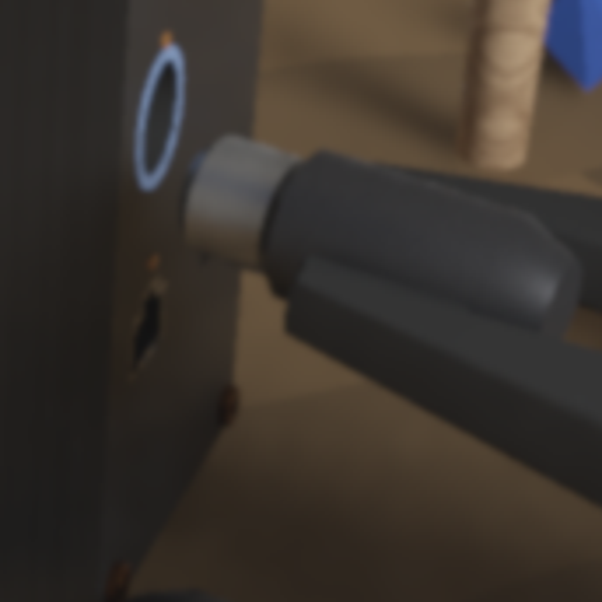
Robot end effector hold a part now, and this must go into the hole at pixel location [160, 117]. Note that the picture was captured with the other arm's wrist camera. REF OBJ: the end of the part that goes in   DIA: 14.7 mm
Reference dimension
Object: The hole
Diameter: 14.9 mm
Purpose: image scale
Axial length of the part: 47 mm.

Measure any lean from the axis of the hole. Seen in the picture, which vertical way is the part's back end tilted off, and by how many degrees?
Down, 7°

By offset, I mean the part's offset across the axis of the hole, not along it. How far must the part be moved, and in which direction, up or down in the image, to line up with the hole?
8 mm up

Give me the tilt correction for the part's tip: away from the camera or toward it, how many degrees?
Toward the camera, 9°

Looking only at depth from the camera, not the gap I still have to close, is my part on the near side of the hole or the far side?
It's on the near side.
